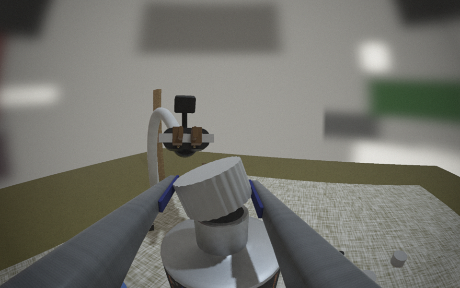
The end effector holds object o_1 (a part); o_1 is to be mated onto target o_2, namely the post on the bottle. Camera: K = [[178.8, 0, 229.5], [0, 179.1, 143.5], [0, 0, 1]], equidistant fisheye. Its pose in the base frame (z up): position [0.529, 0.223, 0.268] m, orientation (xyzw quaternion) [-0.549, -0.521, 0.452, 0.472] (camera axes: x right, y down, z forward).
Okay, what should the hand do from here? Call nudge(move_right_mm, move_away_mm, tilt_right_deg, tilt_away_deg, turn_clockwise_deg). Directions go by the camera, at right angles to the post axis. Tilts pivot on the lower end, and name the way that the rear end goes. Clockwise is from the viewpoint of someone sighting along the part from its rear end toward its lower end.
nudge(0.9, 0.8, 20, -3, 0)
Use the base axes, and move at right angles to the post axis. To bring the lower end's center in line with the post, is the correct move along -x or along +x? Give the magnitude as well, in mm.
1 mm -x
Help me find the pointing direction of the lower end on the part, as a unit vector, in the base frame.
[0.05, 0.34, -0.94]
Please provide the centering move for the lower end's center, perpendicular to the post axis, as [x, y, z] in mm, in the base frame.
[-0.8, 0.9, 0.0]
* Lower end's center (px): (219, 201)
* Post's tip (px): (221, 210)
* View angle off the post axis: 60°
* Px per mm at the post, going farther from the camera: 0.9
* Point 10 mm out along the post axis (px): (220, 194)
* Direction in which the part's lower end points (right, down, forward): [0.34, 0.93, 0.11]
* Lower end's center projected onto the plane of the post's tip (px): (219, 211)
